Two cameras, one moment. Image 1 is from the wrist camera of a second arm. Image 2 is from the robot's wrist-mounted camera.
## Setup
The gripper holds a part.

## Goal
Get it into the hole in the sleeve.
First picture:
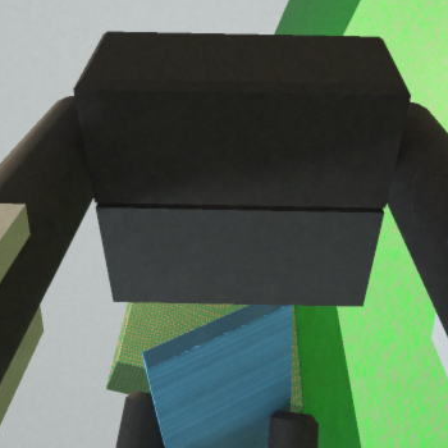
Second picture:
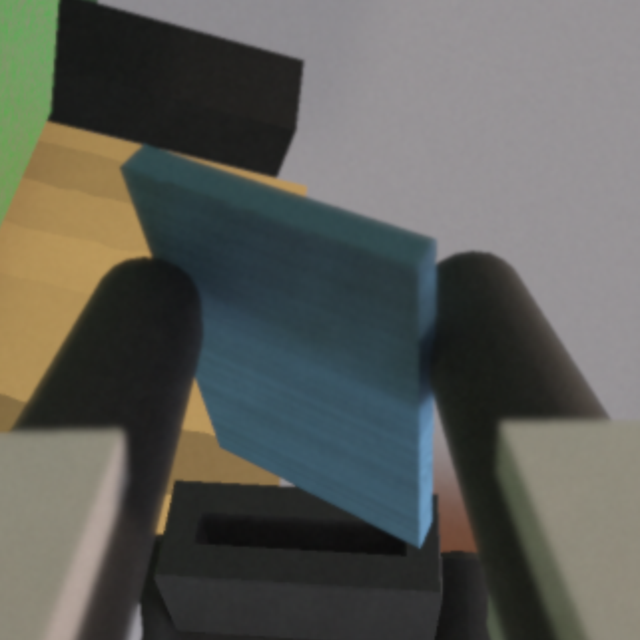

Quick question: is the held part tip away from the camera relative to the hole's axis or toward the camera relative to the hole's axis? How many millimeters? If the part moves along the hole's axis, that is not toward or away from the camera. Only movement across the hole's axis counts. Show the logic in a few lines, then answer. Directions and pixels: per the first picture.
The first picture: tip at [219, 326], hole at [238, 267]
The second picture: tip at [320, 483], hole at [300, 533]
Let g be the gap along the axis, d the offset away from the first picture's camera, and s the offset to the right in the first picture
s ≈ -4.3 mm
In the first picture it looks 12.9 mm out along the axis: 0.6 g - 0.8 d - 0.02 s = 12.9
In the second picture it looks 6.8 mm out along the axis: 0.39 g + 0.89 d + 0.21 s = 6.8
Solving: g = 20.8 mm, d = -0.4 mm
So: toward, 0.4 mm
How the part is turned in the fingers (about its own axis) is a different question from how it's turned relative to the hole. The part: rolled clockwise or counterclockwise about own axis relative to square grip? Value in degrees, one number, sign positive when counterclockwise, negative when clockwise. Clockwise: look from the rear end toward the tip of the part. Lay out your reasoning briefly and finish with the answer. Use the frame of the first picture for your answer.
Across its tip, its midline runs from [143, 360] to [287, 295]
Square in the fingers, that would run from [144, 321] to [297, 332]
So it's rolled about 30° clockwise
So: -30
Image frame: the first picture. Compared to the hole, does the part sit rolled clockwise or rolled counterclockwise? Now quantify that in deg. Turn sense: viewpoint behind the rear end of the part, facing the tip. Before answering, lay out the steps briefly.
Across its tip, its midline runs from [143, 360] to [287, 295]
Matched to the hole, that would run from [142, 327] to [297, 325]
So it's rolled about 25° clockwise
So: clockwise, 25 degrees
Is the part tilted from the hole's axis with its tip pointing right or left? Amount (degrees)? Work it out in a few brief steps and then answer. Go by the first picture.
Tip at [219, 326]
50 mm back along its center line: [230, 433]
If it were straight, that would be at [220, 430]
The difference has a component of 9.9 px right
At about 3.51 px/mm, that's 9.9 / 3.51 = 2.8 mm
Its rear end leans asin(2.8 / 50) = 3° that way, so its tip points left
So: left, 3 degrees
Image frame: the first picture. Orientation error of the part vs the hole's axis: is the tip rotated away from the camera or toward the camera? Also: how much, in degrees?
away, 1 degree
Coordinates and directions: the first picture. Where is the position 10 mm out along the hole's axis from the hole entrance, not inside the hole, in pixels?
[238, 296]
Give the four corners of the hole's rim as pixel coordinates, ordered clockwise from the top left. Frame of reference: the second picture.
[199, 511], [406, 523], [407, 556], [193, 543]
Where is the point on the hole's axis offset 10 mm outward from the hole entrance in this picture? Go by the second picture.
[297, 508]
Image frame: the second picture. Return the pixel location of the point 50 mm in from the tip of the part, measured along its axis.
[282, 286]
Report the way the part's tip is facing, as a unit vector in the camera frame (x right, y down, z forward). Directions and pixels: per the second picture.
[0.09, 0.73, 0.67]
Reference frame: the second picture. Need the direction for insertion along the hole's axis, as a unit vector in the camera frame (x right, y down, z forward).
[0.03, 0.74, 0.67]
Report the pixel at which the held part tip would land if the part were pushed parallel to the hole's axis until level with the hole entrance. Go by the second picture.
[324, 538]
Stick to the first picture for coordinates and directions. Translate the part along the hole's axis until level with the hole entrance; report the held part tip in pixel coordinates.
[218, 269]
